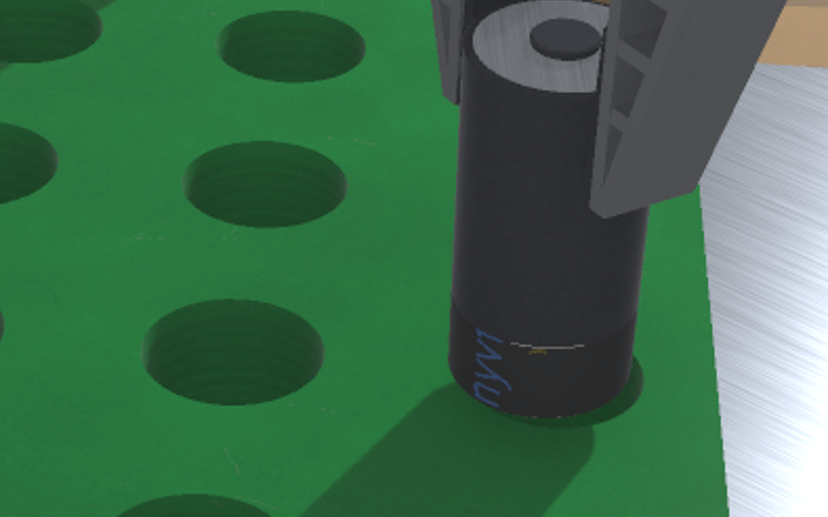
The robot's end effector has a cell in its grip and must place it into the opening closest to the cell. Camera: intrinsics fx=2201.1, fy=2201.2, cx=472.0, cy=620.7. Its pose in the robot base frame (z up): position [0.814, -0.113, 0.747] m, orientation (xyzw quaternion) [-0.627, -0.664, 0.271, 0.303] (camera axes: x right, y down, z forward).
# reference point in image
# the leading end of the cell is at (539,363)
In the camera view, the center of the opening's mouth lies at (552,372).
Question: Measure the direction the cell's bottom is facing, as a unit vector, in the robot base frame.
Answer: [-0.02, 0.02, -1.00]
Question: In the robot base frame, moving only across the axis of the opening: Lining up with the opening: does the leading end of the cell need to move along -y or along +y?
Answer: +y
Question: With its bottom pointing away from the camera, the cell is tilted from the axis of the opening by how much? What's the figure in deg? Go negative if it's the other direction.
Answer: 1
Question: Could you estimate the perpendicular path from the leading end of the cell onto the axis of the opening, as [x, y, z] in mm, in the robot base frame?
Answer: [-6.1, 2.4, 0.0]
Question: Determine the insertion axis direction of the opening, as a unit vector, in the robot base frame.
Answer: [0.00, 0.00, -1.00]
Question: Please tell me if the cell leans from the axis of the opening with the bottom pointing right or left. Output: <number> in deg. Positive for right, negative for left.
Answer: 1
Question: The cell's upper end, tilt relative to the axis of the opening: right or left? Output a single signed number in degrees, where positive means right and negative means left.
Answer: -1
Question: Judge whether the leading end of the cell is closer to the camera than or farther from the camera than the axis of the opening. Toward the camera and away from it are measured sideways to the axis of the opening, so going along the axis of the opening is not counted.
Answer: closer
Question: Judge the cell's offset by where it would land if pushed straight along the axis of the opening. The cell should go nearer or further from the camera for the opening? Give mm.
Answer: Further, 6.2 mm.
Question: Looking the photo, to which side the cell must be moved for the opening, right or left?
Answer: Right
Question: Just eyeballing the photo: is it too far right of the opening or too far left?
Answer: It's too far left.
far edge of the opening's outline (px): (558,321)
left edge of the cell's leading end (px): (448,355)
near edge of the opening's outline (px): (547,427)
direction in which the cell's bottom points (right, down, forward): [-0.04, 0.73, 0.68]
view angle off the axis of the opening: 55 degrees
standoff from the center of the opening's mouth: 5.7 mm
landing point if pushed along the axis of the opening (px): (535,396)
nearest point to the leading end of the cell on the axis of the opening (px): (556,340)
